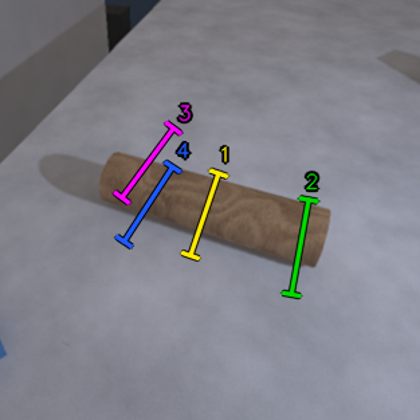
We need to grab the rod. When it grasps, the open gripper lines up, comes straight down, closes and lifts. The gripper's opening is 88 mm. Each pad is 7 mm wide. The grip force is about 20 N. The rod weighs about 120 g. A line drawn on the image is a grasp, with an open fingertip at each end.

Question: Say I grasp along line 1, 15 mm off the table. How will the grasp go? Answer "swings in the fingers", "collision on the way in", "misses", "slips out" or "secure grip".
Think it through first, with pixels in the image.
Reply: Open fingertips: (190, 255) and (218, 173)
Way in: clear.
The fingers overlap it by 25 mm from their tips.
Width at the pads: 40 mm
Once gripped, the pads press on it about 5° from head-on.
Weight: about 120 g
Center of mass: (207, 204), 1 mm horizontally from the middle of where it's gripped
The pads can hold that.
Answer: secure grip
